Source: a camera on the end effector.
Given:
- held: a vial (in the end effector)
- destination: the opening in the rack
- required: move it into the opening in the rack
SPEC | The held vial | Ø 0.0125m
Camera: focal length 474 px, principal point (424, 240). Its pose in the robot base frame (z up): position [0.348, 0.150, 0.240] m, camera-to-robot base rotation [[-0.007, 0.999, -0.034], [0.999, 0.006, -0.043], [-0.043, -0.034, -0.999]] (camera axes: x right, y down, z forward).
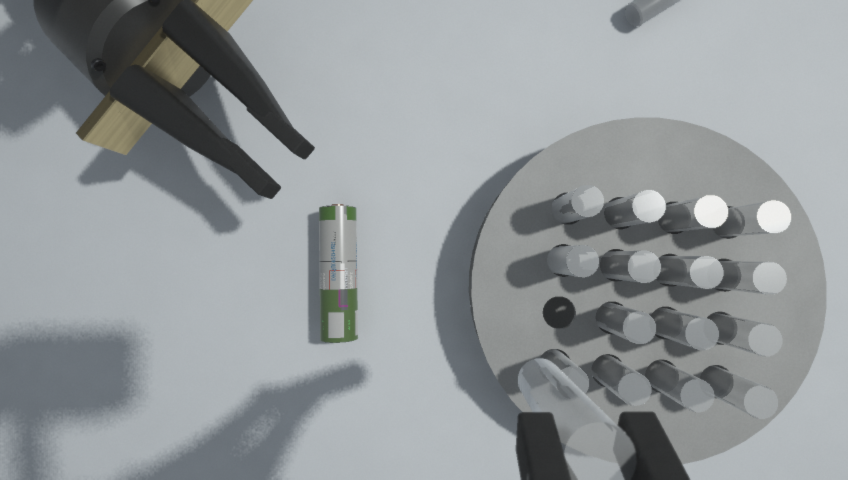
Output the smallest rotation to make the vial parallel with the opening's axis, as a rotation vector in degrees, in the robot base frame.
[0, 0, 0]

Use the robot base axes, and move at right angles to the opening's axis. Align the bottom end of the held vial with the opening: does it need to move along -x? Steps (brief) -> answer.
Move right ≈ 24.0 mm, along [-0.01, 1.00, 0.00]
Move down in the image ≈ -10.1 mm, along [1.00, 0.01, 0.00]
x: 24.0 × -0.01 + -10.1 × 1.0 = -10.3 mm
Final answer: Yes

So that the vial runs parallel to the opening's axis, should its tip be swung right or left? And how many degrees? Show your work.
Tip at (539, 379)
50 mm back along its center line: (594, 451)
If it were straight, that would be at (594, 451)
The difference has a component of 0.0 px left
At about 5.62 px/mm, that's 0.0 / 5.62 = 0.0 mm
Its tail end leans asin(0.0 / 50) = 0° that way
Final answer: 0°

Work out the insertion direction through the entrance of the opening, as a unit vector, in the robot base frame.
[0.00, 0.00, -1.00]

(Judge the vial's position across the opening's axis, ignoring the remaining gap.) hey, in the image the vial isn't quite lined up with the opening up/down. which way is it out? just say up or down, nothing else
down

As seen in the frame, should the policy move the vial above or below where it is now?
Above

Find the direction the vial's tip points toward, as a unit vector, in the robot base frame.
[0.00, 0.00, -1.00]
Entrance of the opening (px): (559, 312)
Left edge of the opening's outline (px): (542, 312)
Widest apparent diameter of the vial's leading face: 40 px
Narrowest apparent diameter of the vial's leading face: 39 px
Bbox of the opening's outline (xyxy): [542, 296, 575, 329]
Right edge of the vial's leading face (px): (559, 379)
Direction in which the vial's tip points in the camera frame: [0.04, 0.03, 1.00]

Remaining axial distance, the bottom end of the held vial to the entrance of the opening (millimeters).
Unclear when looking along the axis: roughly 62 to 85 mm. A look from the side would settle it.
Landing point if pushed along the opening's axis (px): (505, 335)
